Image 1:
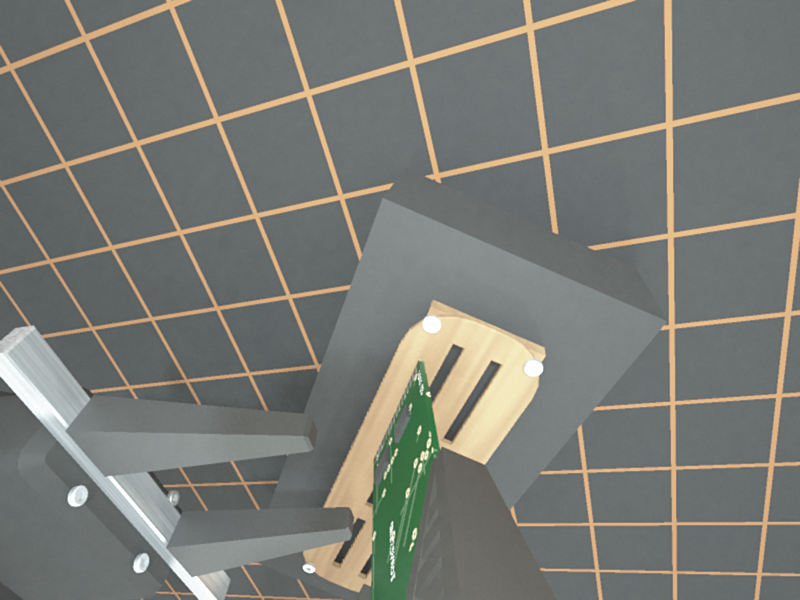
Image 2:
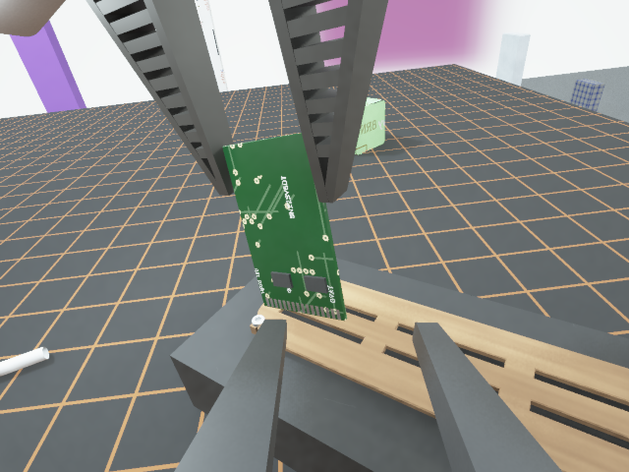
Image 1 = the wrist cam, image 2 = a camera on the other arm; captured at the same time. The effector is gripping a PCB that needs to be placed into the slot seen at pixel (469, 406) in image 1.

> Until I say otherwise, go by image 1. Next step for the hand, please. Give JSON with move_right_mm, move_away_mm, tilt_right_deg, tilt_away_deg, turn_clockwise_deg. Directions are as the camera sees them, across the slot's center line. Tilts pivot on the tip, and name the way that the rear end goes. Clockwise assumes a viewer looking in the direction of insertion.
{"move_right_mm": 20.1, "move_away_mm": 5.2, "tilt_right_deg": -12, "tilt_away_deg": 9, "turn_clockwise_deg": 0}
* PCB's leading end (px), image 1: [397, 411]
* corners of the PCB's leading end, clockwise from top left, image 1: [418, 358], [424, 360], [378, 459], [373, 458]
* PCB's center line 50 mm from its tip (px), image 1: [407, 574]
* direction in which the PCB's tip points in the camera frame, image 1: [-0.04, -0.36, 0.93]
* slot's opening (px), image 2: [334, 303]
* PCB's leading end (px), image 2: [302, 312]
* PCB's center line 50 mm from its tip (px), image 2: [270, 168]
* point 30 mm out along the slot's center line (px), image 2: [328, 242]
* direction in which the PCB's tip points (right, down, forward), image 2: [0.19, 0.93, 0.31]
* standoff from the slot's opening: 14.1 mm
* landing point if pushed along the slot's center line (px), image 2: [307, 340]
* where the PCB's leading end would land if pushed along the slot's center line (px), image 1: [406, 379]
